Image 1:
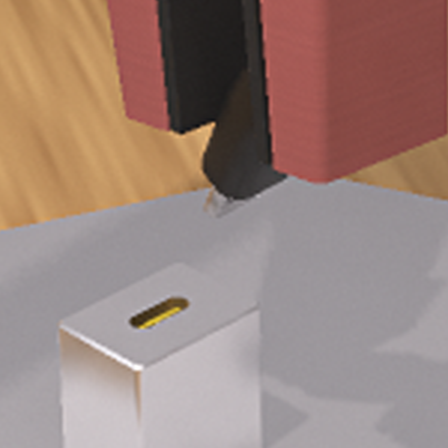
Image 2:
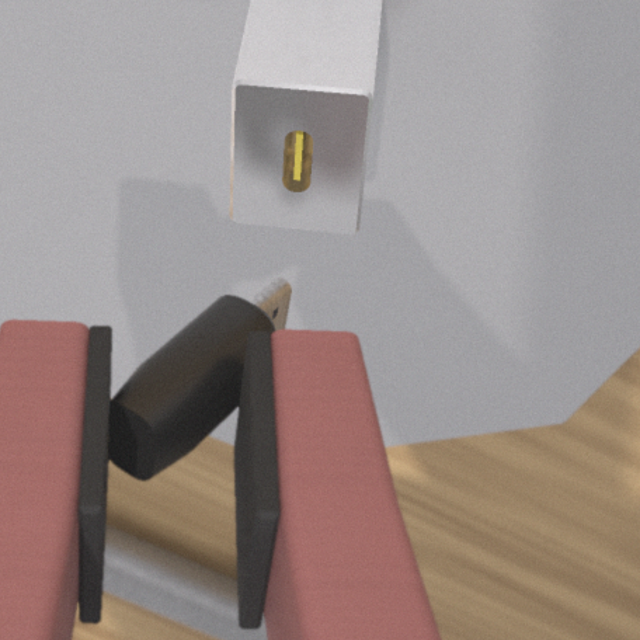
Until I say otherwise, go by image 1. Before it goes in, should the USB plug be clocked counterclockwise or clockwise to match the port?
counterclockwise
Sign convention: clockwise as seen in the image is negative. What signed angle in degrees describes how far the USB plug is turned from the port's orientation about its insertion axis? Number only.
-4
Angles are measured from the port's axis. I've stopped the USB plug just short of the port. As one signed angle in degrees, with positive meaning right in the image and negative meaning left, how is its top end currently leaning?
13°
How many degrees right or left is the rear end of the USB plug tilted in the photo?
13° right.
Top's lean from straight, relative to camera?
25° toward the camera.
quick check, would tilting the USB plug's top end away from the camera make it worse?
no
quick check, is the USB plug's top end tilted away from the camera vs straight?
no
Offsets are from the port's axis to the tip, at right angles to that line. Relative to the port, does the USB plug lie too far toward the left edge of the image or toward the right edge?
It lies too far toward the right edge.
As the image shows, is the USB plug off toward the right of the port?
Yes
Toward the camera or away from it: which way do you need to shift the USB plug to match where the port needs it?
Toward
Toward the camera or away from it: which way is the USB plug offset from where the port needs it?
Away
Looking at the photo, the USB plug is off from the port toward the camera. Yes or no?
No
